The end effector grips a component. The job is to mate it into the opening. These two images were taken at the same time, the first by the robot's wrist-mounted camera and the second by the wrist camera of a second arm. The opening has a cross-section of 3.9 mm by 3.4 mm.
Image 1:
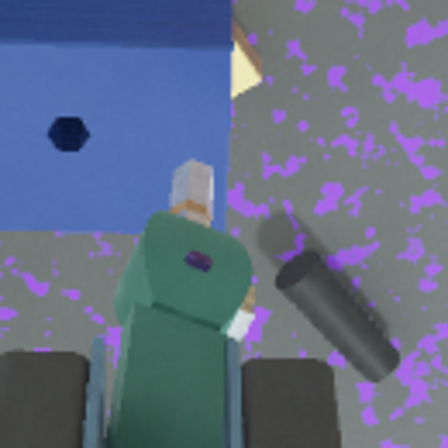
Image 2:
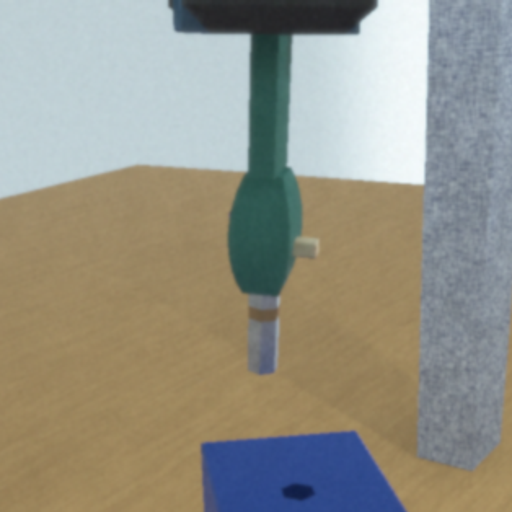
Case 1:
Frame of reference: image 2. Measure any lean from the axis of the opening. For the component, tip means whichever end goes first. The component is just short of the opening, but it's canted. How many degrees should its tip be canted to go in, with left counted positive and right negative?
-2°
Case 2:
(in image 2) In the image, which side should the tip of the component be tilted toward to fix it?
Right
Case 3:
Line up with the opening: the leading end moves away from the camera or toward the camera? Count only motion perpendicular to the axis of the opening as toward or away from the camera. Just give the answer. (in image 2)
toward
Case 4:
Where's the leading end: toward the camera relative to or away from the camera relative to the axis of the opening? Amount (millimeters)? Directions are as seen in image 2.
away, 10.4 mm
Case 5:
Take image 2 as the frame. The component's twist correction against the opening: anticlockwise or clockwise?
The twist correction is anticlockwise.
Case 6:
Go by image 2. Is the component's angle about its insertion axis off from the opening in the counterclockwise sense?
No.
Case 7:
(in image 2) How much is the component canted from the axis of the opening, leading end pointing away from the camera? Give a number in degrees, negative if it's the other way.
+3
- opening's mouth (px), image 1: [68, 134]
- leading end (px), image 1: [194, 176]
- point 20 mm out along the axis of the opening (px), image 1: [52, 261]
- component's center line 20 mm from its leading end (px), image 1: [179, 325]
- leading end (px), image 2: [262, 369]
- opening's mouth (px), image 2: [298, 491]
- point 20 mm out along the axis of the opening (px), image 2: [300, 306]
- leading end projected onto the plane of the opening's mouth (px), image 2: [263, 448]
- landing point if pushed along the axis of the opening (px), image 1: [194, 118]
